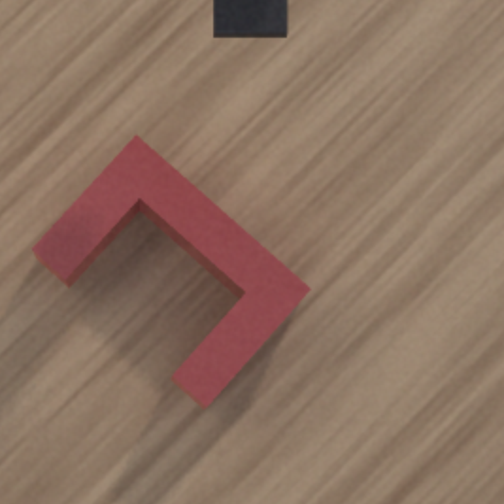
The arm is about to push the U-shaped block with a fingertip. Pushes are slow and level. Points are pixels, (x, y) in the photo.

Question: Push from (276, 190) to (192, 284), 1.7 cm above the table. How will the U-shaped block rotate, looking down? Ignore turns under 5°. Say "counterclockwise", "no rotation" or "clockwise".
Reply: clockwise
